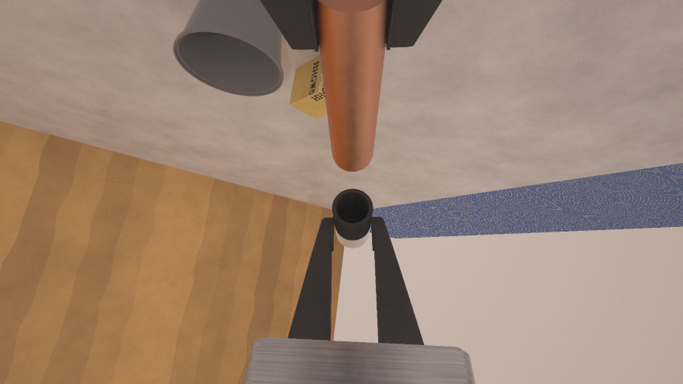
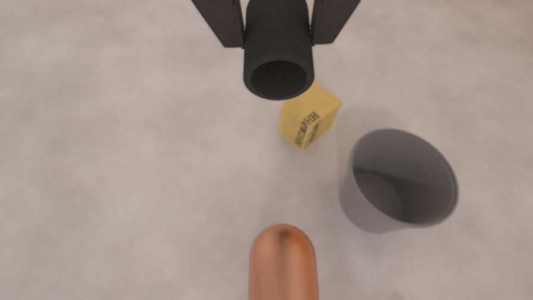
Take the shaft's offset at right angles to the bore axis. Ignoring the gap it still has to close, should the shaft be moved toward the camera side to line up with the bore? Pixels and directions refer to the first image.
Yes

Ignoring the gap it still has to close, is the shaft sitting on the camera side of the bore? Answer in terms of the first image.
No

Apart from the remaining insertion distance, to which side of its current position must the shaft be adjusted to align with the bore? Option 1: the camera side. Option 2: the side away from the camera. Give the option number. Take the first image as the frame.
1
